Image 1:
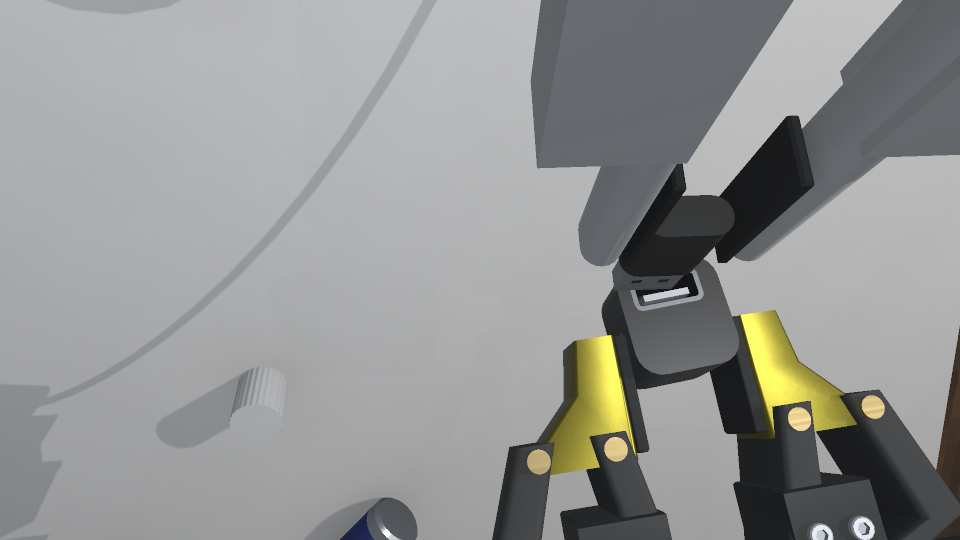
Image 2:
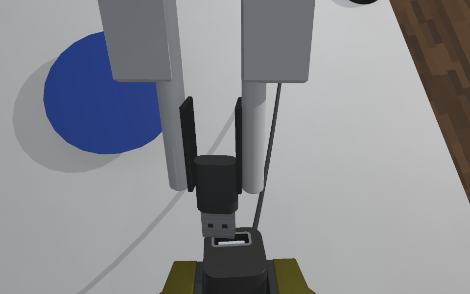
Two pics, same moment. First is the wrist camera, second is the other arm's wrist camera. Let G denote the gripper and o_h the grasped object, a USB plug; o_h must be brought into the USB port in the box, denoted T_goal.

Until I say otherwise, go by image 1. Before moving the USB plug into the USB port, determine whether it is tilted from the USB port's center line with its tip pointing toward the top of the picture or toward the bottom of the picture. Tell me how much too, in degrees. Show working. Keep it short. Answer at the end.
Tip at [641, 279]
30 mm back along its center line: [686, 219]
If it were straight, that would be at [686, 219]
The difference has a component of 0.0 px toward the top of the picture
At about 5.67 px/mm, that's 0.0 / 5.67 = 0.0 mm
Its rear end leans asin(0.0 / 30) = 0° that way
Answer: 0°
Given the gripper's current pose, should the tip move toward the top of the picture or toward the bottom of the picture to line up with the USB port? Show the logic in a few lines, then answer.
Tip at [641, 279], USB port at [666, 289]
Gap along the axis ≈ 0.1 mm
Pushed straight in, it lands at [641, 280]
Its miss has a component of 9.3 px toward the top of the picture
Scale that way ≈ 4.61 px/mm
Offset = 9.3 / 4.61 = 2.0 mm
Answer: down
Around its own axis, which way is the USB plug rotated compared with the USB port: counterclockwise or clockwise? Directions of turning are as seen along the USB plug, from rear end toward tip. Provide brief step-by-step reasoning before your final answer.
Across its tip, its midline runs from [612, 280] to [670, 278]
Matched to the USB port, that would run from [613, 285] to [669, 274]
So it's rolled about 9° clockwise
Answer: clockwise
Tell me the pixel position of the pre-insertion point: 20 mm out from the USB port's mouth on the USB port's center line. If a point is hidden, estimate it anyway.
[697, 254]
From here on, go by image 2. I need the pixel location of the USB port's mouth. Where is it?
[231, 239]
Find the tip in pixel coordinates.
[219, 234]
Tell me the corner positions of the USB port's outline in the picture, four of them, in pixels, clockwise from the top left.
[214, 235], [247, 233], [249, 243], [214, 245]
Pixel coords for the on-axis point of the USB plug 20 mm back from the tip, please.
[216, 189]
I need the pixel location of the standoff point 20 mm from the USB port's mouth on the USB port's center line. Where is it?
[229, 193]
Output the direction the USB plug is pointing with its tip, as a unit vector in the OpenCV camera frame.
[0.02, 0.91, 0.42]
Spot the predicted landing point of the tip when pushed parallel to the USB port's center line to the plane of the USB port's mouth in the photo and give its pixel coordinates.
[219, 234]
